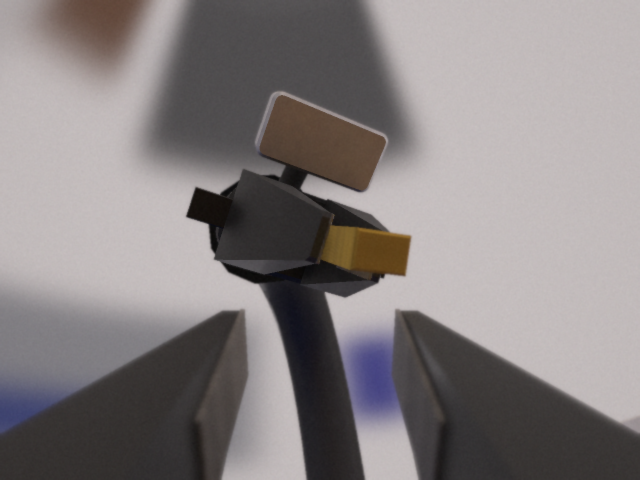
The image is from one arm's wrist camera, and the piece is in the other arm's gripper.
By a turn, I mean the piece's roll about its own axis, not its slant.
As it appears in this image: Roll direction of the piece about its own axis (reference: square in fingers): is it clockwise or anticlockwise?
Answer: Anticlockwise
